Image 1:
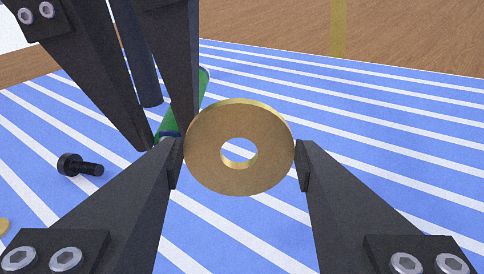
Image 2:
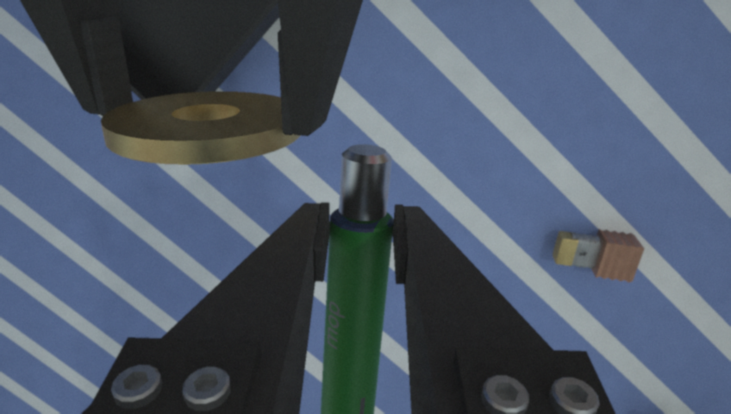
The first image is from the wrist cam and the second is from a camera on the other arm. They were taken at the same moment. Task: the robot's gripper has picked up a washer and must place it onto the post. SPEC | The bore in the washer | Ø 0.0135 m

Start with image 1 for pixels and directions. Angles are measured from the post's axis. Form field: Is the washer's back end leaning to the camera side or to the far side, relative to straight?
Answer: The back end leans 3° to the camera side.
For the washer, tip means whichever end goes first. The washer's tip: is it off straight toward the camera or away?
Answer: Away, by 3°.
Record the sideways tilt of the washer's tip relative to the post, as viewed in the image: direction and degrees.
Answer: Left, 2°
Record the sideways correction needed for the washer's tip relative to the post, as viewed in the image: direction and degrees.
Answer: Right, 2°
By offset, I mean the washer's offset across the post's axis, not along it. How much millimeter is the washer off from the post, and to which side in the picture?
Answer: 27 mm to the right
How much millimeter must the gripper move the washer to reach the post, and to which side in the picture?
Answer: 27 mm to the left
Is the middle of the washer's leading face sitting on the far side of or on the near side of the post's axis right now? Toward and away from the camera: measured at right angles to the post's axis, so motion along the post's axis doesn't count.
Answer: Near side
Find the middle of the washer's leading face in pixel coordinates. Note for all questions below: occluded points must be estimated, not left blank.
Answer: x=239, y=147
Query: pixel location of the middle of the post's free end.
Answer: x=160, y=168
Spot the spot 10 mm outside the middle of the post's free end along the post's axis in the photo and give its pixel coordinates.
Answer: x=153, y=184
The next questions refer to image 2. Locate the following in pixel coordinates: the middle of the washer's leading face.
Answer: x=208, y=132
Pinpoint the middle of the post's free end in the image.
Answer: x=367, y=149
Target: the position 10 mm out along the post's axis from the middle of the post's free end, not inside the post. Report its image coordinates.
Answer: x=370, y=105
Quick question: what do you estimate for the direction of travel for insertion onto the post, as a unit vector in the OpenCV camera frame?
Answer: [-0.07, 0.92, 0.39]
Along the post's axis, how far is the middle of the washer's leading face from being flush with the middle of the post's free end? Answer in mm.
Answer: 3 mm
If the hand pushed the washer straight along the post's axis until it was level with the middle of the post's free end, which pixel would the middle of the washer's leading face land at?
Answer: x=209, y=145
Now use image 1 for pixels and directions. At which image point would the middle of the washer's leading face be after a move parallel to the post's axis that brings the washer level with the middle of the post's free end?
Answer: x=239, y=142
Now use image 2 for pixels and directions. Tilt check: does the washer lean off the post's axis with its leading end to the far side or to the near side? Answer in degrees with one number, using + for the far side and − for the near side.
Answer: 1
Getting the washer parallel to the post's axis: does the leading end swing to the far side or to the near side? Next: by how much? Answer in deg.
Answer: Near side, 1°
